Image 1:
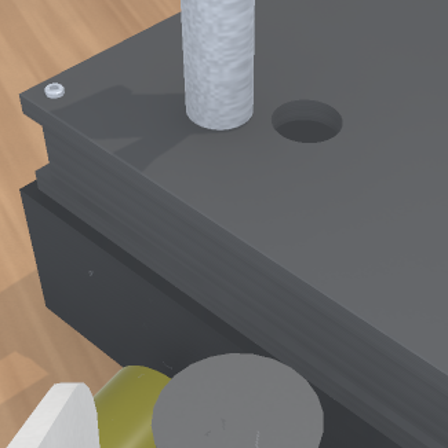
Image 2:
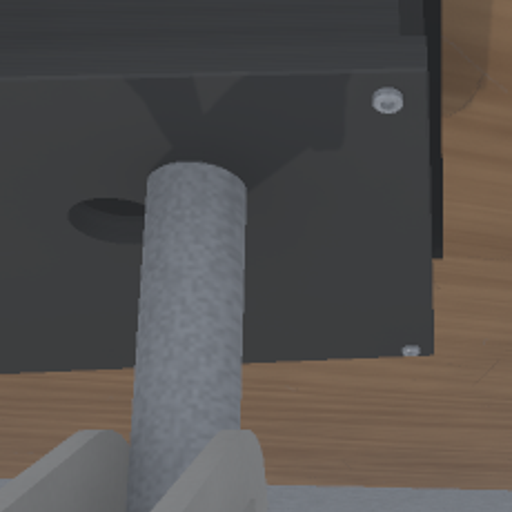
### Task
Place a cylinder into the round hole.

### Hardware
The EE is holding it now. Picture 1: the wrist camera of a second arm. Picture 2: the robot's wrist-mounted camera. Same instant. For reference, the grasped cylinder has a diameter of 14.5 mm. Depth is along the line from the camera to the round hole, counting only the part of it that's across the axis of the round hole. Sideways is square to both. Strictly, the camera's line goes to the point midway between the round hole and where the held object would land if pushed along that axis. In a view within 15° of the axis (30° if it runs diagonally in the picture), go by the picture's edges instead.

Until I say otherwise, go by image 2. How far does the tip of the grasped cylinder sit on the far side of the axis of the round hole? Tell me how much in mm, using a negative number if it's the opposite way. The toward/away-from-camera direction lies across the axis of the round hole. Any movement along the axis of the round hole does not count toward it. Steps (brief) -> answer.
Image 2: tip at (197, 184), round hole at (119, 222)
Image 1: tip at (219, 111), round hole at (307, 120)
Let g be the gap along the axis, d the offset away from image 2's camera, and s the offset to the right in image 2
s ≈ 11.3 mm
In image 2 it looks -7.2 mm out along the axis: 0.88 g + 0.47 d - 0.02 s = -7.2
In image 1 it looks -19.0 mm across the axis (right is positive): 0.83 d - 0.55 s = -19.0
Solving: g = 0.3 mm, d = -15.4 mm
=> -15.4
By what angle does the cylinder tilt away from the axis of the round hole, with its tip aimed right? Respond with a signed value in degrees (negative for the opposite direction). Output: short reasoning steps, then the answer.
Tip at (197, 184)
30 mm back along its center line: (189, 367)
If it were straight, that would be at (189, 367)
The difference has a component of 0.0 px left
At about 7.35 px/mm, that's 0.0 / 7.35 = 0.0 mm
Its back end leans asin(0.0 / 30) = 0° that way
=> 0
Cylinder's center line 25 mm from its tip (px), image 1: (217, 6)
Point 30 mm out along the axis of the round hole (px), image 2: (106, 395)
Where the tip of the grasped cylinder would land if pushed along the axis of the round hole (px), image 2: (197, 183)
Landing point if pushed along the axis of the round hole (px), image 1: (219, 112)
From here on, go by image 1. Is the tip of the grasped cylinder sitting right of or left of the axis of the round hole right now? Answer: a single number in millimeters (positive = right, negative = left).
-18.9
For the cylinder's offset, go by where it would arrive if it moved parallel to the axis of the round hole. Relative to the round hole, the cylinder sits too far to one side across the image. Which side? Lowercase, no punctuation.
left
